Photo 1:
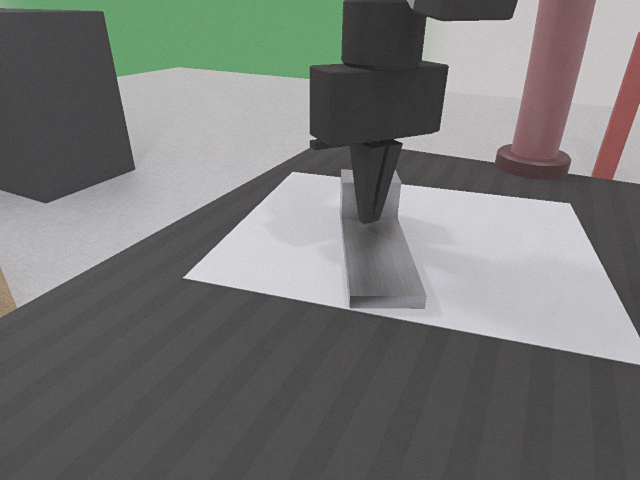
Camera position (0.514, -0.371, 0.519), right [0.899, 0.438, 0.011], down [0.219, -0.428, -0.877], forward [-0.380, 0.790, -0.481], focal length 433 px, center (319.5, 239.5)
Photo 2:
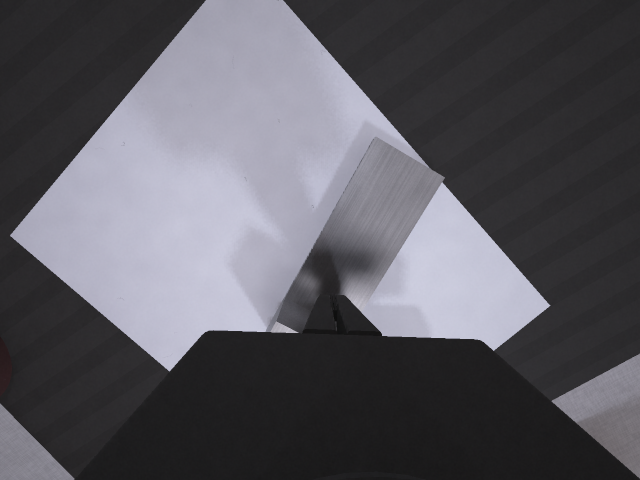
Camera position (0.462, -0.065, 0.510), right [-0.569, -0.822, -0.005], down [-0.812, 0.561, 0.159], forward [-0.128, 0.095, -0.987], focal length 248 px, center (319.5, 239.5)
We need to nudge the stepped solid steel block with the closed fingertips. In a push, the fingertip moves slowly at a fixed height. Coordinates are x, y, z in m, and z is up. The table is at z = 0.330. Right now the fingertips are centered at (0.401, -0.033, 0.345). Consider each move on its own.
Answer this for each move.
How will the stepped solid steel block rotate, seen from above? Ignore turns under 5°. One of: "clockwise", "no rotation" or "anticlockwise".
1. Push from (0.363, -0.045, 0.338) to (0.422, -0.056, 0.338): anticlockwise
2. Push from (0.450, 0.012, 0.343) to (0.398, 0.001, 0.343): anticlockwise
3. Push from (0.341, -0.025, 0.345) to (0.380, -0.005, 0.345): clockwise
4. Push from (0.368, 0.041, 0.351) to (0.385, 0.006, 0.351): no rotation
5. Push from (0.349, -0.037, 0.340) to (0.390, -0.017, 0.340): clockwise
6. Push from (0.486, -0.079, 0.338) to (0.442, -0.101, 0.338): clockwise
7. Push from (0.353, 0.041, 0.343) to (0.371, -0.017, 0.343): anticlockwise
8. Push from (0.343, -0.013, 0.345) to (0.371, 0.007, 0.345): clockwise
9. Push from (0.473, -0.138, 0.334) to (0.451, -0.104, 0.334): no rotation
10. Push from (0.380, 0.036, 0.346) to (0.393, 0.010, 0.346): no rotation
